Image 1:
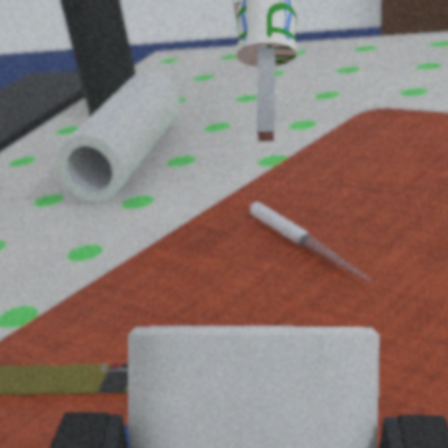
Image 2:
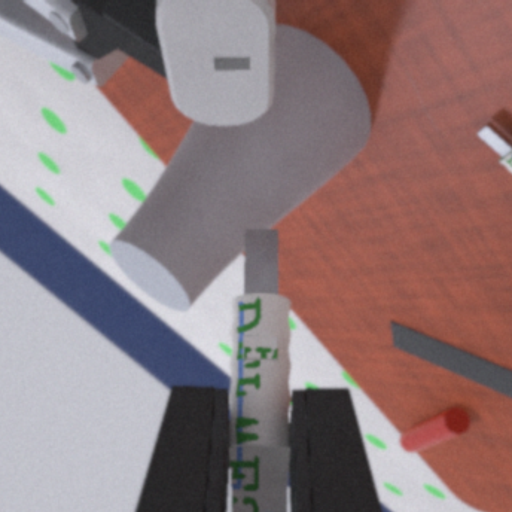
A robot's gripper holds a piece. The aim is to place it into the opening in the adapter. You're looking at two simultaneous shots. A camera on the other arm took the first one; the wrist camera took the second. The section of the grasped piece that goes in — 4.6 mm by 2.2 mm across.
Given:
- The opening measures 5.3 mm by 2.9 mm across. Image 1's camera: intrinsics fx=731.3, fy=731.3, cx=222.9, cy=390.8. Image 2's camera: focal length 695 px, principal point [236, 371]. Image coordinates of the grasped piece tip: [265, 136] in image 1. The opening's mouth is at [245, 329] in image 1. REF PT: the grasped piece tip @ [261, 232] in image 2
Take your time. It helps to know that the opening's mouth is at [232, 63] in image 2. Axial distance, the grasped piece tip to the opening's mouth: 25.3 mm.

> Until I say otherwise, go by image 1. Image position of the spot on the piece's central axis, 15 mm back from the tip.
[266, 19]
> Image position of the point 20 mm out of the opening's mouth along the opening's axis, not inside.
[246, 169]
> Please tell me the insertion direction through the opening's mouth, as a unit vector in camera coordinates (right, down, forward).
[0.00, 1.00, 0.06]
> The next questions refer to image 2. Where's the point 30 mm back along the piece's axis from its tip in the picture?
[259, 446]
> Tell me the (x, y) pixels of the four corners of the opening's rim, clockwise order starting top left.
[213, 57], [250, 56], [250, 70], [214, 70]
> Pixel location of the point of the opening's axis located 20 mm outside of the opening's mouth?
[229, 189]
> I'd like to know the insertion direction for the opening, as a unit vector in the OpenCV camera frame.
[0.02, -0.97, 0.23]
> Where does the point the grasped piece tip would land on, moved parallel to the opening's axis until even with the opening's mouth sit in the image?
[262, 74]
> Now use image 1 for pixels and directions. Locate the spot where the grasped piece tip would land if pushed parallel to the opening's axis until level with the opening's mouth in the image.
[264, 330]
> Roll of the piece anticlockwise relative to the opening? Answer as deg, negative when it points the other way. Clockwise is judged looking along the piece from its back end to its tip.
-1
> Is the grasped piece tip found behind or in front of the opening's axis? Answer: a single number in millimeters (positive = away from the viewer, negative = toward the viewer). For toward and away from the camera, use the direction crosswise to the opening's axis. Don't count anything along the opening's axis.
4.5
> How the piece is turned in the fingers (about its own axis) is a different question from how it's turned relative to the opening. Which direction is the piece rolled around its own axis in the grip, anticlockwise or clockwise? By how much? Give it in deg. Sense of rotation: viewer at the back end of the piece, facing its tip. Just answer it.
Clockwise, 1 degree
